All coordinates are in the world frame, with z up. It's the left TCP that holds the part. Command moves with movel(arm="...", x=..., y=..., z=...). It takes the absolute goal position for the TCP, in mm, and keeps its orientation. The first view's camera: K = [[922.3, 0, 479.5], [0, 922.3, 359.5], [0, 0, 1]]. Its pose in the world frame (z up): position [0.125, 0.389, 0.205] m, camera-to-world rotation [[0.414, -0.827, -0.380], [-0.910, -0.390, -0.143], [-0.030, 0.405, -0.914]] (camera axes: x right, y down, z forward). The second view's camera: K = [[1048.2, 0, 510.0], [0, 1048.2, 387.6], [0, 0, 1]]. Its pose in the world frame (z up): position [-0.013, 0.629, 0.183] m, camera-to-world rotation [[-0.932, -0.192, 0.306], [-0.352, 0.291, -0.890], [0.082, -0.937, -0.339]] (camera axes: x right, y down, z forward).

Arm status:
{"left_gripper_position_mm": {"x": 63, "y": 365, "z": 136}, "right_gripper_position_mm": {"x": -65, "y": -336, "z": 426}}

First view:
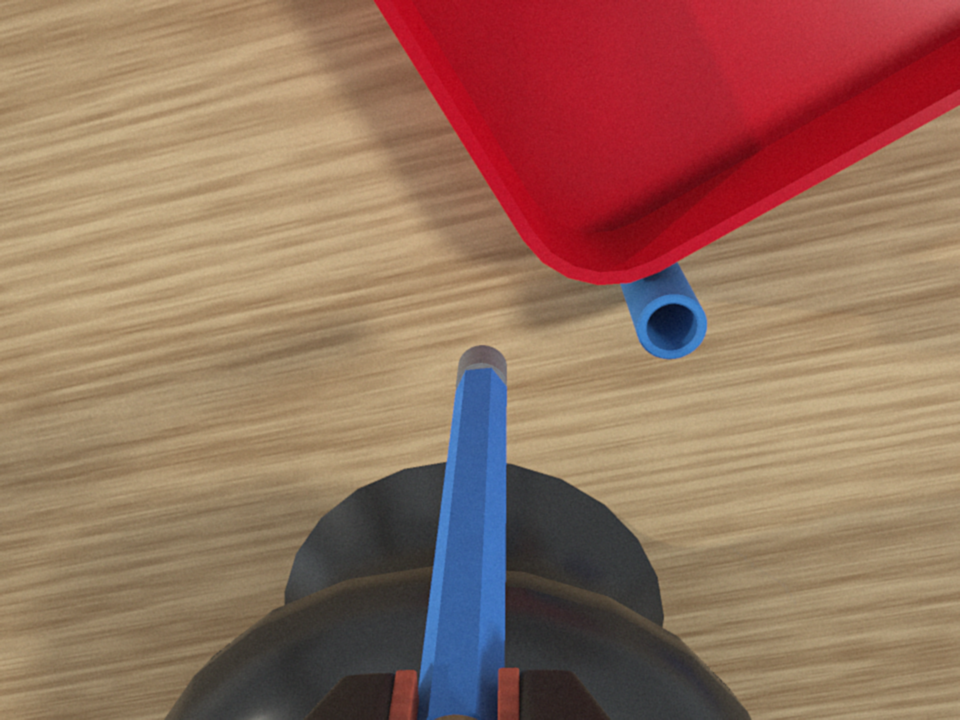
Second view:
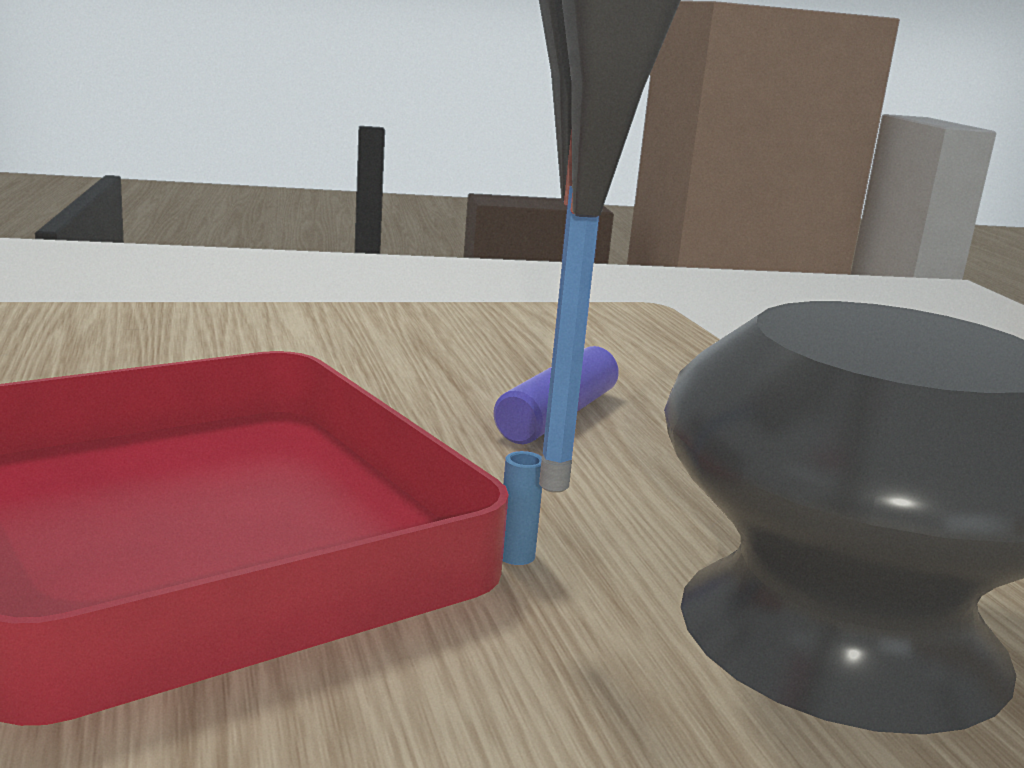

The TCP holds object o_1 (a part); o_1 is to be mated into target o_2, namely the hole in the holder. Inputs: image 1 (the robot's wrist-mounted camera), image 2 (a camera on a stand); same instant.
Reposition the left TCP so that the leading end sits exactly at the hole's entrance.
movel(arm="left", x=82, y=336, z=130)
